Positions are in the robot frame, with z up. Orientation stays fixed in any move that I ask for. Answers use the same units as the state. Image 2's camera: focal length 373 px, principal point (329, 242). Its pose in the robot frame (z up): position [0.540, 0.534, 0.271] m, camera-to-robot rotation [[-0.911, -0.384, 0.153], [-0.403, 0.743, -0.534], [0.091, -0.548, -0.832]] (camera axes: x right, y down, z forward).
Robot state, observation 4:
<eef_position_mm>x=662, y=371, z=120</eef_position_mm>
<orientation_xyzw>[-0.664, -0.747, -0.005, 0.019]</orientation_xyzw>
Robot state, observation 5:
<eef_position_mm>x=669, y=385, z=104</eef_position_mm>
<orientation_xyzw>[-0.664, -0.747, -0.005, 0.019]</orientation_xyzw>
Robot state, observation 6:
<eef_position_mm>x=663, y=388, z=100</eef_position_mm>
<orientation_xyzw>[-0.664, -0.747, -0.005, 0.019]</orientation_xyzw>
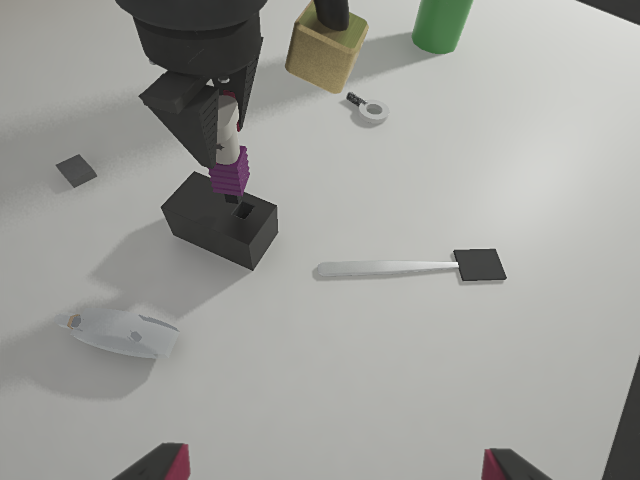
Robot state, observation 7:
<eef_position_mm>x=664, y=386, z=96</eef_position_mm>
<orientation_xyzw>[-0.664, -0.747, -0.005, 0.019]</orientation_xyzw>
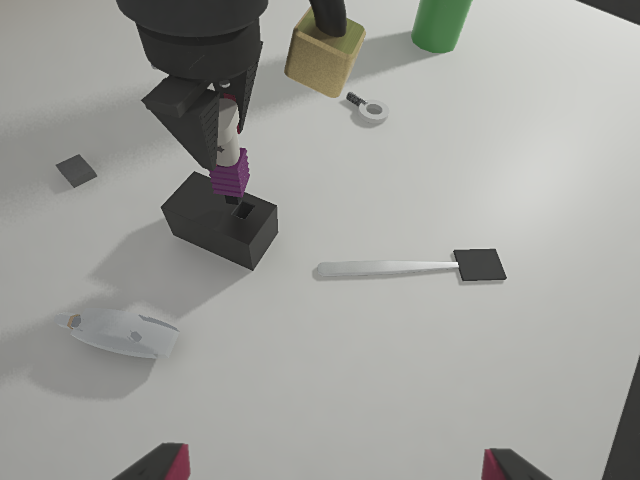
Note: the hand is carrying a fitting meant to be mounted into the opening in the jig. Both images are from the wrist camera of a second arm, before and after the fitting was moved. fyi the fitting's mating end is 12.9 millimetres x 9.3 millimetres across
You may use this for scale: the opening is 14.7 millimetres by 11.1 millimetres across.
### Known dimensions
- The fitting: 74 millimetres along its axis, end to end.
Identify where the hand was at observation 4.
x=662, y=371, z=120

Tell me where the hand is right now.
x=664, y=386, z=96

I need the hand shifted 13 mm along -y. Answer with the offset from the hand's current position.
x=0, y=-13, z=0

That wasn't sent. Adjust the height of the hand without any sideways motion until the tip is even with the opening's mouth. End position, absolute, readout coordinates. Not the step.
x=664, y=386, z=86
